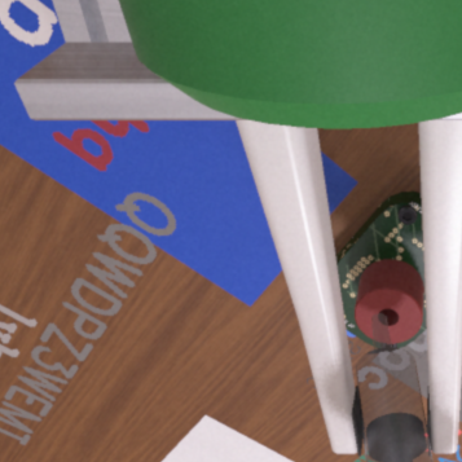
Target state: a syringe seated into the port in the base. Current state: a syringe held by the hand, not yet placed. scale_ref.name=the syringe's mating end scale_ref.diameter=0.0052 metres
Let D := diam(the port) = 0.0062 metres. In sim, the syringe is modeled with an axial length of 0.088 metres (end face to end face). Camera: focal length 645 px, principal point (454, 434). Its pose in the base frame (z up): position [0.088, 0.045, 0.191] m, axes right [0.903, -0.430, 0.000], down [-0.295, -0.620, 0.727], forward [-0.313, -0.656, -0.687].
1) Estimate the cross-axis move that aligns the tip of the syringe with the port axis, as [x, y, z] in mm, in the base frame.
[0.5, -3.9, 0.0]
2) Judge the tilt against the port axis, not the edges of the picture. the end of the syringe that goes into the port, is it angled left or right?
left
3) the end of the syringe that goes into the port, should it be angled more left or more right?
right
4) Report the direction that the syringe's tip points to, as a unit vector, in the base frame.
[-0.06, 0.27, -0.96]
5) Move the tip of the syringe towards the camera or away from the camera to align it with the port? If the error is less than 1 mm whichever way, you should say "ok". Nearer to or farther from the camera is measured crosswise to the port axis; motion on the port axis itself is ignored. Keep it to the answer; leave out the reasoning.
away
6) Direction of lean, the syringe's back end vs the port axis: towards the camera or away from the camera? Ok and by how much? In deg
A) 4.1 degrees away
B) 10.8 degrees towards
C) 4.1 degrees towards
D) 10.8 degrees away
D
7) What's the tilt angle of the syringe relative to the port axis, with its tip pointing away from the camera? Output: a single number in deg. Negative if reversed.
-10.8
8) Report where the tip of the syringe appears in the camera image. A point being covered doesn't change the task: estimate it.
(378, 318)
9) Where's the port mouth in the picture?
(388, 317)
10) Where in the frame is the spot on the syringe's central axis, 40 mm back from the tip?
(396, 440)
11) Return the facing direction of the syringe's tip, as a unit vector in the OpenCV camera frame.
[-0.17, -0.85, 0.50]
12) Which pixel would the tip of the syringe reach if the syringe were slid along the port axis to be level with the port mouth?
(380, 307)
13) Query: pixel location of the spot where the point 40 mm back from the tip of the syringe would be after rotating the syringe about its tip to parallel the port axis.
(365, 420)
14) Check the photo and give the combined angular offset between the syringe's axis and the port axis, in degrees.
15.9 degrees
